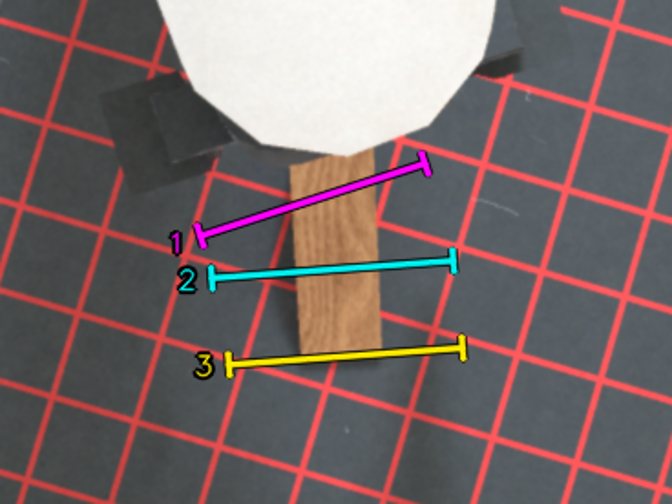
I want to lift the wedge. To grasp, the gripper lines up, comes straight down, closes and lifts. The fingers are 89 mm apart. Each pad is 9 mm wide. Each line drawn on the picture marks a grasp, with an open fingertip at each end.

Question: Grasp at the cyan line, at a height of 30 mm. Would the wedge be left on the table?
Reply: Yes.
